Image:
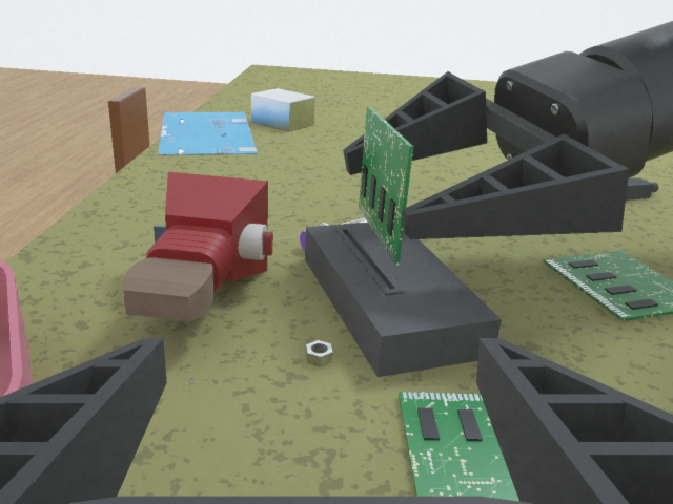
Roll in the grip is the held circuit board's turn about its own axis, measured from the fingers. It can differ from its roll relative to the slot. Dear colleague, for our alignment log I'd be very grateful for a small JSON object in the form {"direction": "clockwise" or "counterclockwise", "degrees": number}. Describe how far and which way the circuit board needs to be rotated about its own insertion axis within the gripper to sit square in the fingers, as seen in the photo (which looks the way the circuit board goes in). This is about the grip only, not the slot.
{"direction": "counterclockwise", "degrees": 8}

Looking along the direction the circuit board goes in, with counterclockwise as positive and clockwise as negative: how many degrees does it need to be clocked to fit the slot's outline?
5°

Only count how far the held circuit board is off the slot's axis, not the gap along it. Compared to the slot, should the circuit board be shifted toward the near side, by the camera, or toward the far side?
Toward the near side, 6.4 mm.

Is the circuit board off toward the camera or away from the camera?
away from the camera

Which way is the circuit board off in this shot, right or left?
It's off to the right.

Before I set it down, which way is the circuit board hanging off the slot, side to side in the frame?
Right
